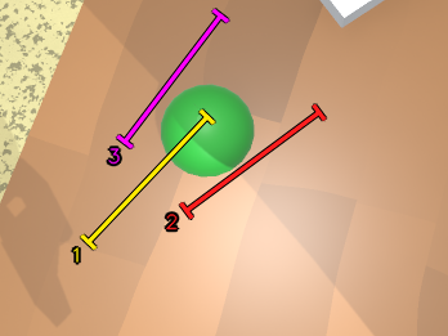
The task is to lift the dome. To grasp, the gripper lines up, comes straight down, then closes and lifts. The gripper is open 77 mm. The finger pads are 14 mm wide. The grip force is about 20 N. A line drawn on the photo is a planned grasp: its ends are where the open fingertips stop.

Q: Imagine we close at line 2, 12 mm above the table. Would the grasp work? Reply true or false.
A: false
